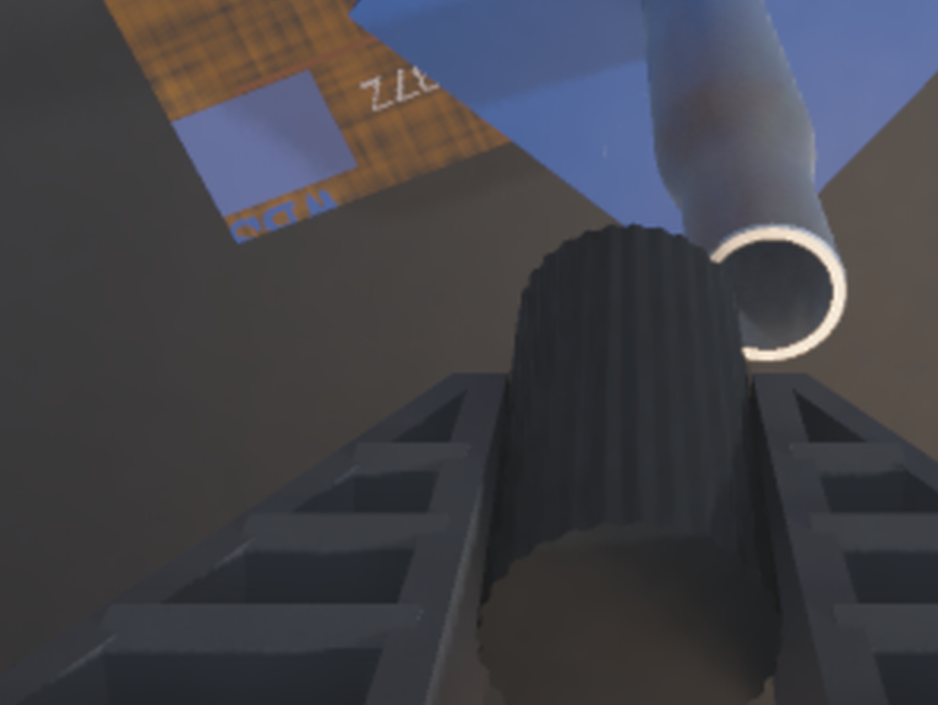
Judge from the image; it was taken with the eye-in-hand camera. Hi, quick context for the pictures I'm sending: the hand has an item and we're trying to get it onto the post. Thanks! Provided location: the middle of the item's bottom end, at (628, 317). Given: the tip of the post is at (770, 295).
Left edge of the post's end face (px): (692, 305)
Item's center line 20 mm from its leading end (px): (629, 495)
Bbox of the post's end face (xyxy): [692, 225, 847, 362]
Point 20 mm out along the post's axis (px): (805, 445)
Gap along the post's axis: 0.37 cm
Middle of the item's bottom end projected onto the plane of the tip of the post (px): (627, 294)
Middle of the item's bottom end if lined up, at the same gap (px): (775, 318)
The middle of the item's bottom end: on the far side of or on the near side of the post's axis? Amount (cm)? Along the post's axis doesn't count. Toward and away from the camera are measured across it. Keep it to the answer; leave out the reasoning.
0.20 cm to the near side
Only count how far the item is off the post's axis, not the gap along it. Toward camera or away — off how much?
2.0 mm toward the camera.
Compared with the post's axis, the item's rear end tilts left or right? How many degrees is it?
1 degree left
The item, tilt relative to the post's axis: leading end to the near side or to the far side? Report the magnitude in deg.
4 degrees to the near side
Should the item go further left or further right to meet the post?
right
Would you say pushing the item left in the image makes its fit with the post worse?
Yes
